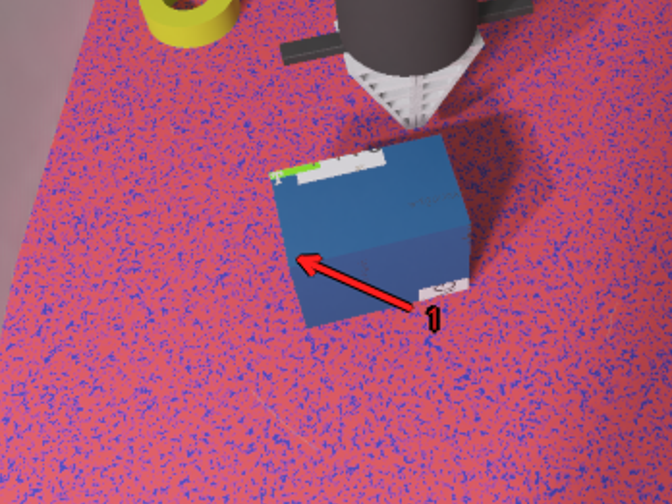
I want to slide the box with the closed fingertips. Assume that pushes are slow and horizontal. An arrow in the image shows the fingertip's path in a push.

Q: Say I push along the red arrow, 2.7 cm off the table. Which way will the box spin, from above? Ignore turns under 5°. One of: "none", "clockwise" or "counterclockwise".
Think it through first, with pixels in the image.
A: The push goes from [409, 307] to [300, 259].
In the image, it goes mostly left.
The center of mass is at [372, 233]. Projected to the push's height, it's at [373, 238].
The push's line passes below the center of mass.
Pushing left, below the center of mass, turns it clockwise.
Answer: clockwise
